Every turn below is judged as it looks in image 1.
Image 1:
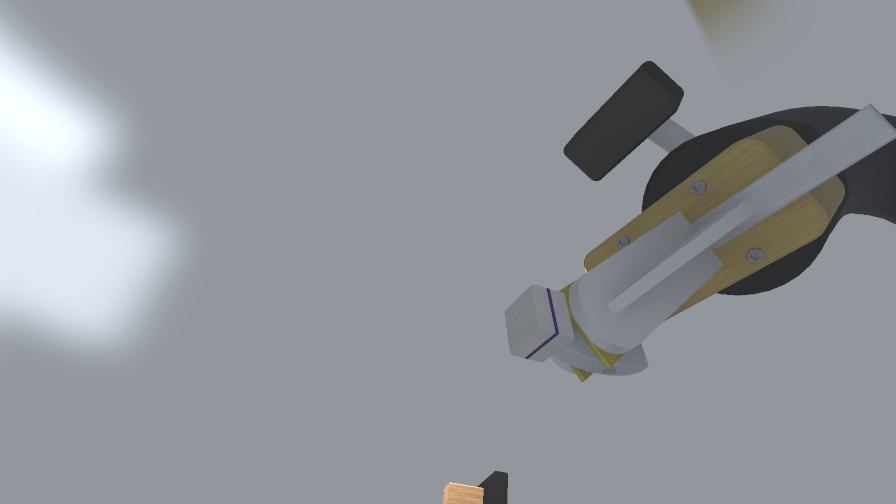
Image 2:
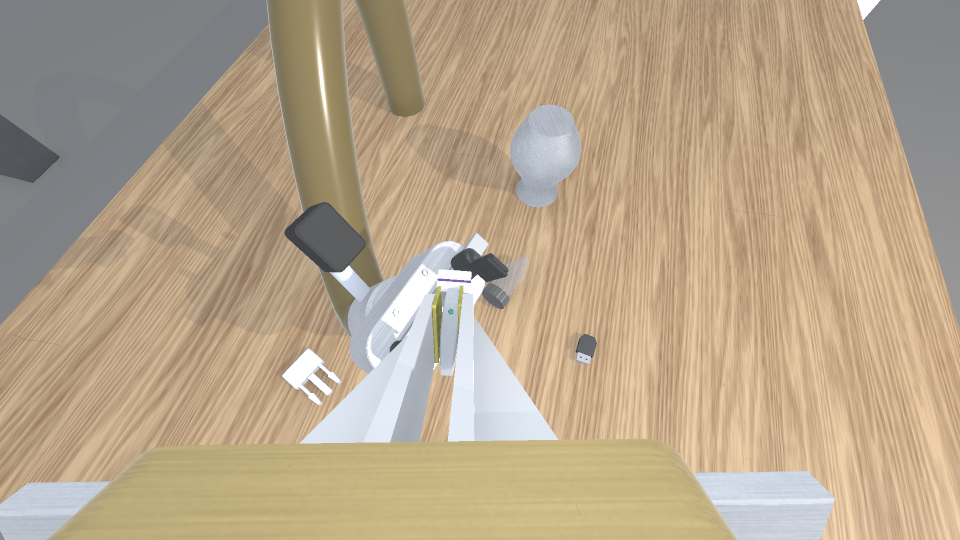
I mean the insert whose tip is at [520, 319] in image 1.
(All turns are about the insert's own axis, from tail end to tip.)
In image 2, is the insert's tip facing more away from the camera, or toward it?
Away
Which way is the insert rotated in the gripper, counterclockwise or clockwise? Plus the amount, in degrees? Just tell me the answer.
4° counterclockwise
